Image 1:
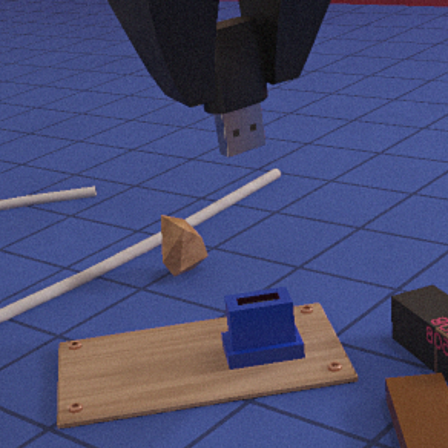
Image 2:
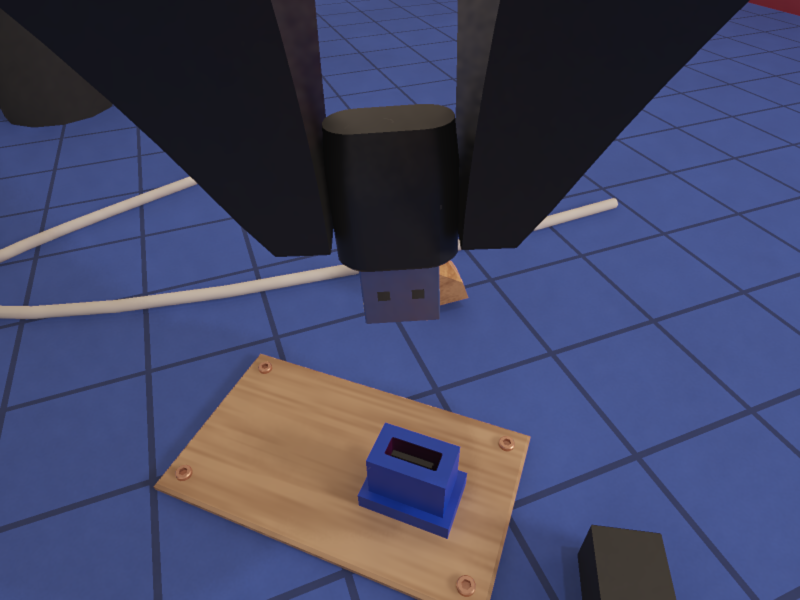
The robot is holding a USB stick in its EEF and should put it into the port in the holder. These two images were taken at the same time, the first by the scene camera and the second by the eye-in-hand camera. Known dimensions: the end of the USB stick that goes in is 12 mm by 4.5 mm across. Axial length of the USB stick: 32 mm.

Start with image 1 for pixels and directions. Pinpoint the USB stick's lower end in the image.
[243, 149]

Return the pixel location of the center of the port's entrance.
[258, 298]

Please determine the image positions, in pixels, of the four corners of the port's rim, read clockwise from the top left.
[235, 298], [277, 292], [280, 299], [238, 305]

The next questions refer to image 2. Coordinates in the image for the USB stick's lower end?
[402, 313]

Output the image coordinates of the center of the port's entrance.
[413, 453]

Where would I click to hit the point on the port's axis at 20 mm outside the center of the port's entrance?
[413, 397]

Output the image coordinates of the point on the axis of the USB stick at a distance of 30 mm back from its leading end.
[389, 136]

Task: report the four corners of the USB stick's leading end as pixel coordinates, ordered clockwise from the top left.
[366, 307], [438, 302], [440, 320], [365, 325]

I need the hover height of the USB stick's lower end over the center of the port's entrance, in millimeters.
45.7 mm

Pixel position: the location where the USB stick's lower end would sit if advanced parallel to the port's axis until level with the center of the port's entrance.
[404, 466]

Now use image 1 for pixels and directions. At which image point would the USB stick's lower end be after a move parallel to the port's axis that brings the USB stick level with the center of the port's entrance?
[257, 304]

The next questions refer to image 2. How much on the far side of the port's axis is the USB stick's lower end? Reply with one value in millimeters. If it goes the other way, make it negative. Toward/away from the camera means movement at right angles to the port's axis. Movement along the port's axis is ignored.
-3.3

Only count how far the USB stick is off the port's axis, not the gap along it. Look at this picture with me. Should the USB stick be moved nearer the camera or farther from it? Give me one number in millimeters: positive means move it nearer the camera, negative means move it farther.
-3.3 mm

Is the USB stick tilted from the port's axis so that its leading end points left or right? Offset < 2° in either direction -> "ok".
Right

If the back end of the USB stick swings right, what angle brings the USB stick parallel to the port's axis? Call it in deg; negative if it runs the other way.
3

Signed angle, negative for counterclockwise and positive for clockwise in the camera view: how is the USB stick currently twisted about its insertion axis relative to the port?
-23°

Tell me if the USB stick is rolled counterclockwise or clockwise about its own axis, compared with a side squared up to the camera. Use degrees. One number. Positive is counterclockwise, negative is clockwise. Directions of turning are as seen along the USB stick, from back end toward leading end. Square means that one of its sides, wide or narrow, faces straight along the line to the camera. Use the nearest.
-1

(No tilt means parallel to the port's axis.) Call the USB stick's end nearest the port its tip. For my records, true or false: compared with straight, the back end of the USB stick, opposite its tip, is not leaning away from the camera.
False

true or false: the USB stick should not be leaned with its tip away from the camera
false

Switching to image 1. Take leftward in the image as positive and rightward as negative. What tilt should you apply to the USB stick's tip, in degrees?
3°

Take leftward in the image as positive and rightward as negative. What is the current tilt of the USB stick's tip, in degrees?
-3°
